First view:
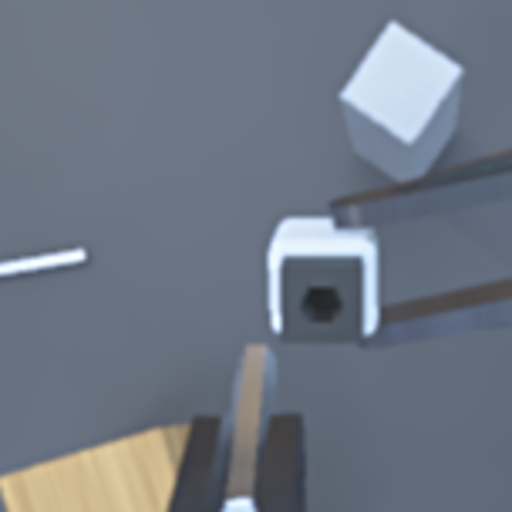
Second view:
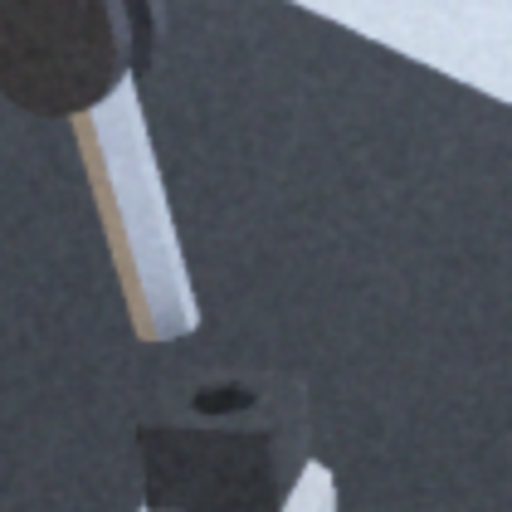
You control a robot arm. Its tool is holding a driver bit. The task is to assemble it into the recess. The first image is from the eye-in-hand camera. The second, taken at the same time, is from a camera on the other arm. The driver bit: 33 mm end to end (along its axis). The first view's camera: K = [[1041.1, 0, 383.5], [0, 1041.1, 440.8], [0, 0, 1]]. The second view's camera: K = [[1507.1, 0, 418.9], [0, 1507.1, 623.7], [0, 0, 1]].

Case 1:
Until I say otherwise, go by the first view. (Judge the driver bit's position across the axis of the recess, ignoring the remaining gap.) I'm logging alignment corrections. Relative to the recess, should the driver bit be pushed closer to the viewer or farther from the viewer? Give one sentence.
It should be pushed closer to the viewer.

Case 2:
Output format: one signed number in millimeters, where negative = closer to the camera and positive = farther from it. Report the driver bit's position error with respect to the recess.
7.9

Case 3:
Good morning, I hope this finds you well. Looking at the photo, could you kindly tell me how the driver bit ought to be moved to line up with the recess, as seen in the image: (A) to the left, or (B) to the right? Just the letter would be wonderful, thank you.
B

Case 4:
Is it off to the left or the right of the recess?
left

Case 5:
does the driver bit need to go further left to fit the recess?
no

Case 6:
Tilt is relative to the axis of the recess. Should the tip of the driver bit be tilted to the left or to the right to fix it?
The tip should be tilted to the right.

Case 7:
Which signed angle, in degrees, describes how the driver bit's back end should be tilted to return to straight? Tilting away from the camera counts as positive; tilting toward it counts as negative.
-8.7°

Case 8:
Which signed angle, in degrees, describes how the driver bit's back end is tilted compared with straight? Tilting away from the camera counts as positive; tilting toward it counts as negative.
+8.7°

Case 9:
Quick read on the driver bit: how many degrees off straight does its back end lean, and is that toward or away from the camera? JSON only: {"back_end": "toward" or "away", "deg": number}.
{"back_end": "away", "deg": 8.7}
